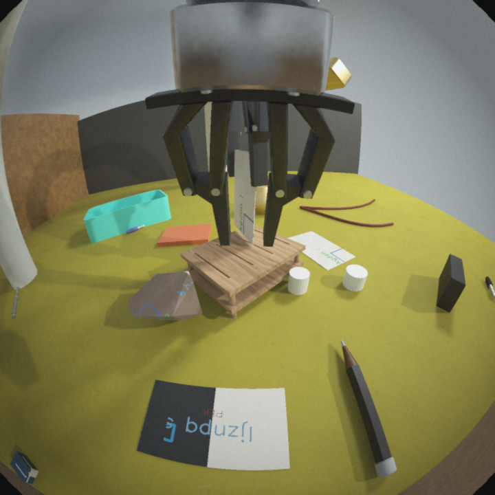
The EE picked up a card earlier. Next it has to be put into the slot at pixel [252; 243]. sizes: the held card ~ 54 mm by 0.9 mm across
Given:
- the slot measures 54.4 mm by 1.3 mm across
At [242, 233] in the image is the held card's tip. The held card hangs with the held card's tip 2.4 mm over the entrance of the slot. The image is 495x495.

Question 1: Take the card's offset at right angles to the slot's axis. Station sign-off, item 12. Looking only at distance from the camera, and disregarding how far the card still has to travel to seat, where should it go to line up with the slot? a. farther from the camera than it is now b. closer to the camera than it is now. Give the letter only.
b
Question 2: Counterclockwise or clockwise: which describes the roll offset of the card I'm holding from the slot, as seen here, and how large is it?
Clockwise, 20°.
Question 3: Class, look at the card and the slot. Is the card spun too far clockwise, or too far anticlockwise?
clockwise
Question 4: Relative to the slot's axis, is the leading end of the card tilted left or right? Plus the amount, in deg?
left, 3°
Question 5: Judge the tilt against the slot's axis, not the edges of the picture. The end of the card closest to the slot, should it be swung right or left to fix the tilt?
It should be swung right.
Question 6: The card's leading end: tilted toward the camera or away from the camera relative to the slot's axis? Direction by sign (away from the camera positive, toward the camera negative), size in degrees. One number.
1
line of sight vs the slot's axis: 62°
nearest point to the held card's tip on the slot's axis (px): [251, 241]
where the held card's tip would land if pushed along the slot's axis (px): [242, 235]
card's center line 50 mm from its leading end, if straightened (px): [240, 187]
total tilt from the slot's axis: 4°
